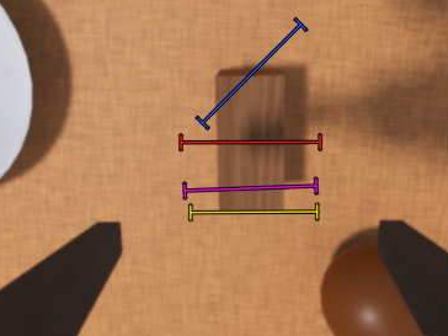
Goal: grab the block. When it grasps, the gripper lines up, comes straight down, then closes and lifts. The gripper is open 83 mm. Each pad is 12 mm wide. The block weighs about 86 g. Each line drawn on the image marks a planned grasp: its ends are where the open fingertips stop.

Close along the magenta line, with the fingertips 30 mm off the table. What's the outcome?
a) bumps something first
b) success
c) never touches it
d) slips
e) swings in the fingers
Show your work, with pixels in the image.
Open fingertips: [184, 190] and [316, 185]
Way in: clear.
The fingers overlap it by 16 mm from their tips.
Width at the pads: 38 mm
Once gripped, the pads press on it head-on.
Weight: about 86 g
Center of mass: [250, 136], 32 mm horizontally from the middle of where it's gripped
The pads can hold that.
Answer: b
